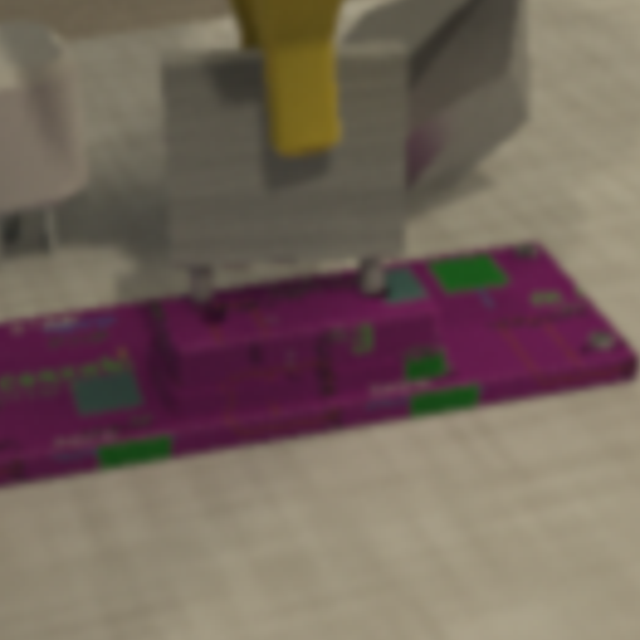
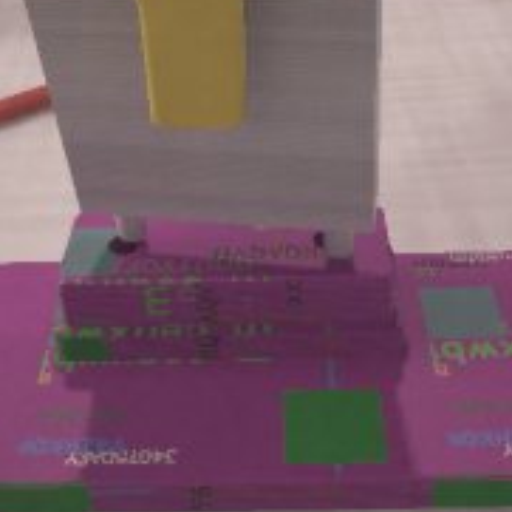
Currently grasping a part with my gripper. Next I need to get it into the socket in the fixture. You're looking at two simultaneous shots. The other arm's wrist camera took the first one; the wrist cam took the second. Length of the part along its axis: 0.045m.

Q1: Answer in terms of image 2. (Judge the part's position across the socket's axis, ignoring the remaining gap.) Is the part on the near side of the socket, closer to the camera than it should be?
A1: Yes

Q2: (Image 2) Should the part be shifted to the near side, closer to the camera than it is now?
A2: No

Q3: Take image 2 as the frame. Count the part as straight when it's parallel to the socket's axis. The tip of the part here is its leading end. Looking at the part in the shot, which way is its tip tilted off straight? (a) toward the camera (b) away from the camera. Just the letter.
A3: b

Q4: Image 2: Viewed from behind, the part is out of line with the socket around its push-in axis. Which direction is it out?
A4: Clockwise

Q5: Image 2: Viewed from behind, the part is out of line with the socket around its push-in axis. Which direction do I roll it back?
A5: Counterclockwise

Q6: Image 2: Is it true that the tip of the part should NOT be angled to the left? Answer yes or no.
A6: no

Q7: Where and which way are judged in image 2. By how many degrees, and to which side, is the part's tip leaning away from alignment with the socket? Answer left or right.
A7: 3 degrees, right

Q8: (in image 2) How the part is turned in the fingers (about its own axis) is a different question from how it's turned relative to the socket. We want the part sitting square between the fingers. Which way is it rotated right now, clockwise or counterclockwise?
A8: Right now it's rotated clockwise, by 10°.
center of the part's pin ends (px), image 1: x=286, y=294
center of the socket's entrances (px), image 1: x=296, y=304
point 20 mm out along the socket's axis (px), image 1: x=294, y=207
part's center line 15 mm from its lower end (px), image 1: x=285, y=217
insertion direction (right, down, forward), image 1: [0.04, 0.83, 0.56]
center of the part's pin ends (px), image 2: x=234, y=242
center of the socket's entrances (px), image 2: x=226, y=241
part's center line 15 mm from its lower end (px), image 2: x=224, y=165
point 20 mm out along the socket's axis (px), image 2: x=219, y=126
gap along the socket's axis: 1.3 mm
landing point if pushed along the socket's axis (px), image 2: x=234, y=249
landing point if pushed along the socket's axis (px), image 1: x=286, y=300
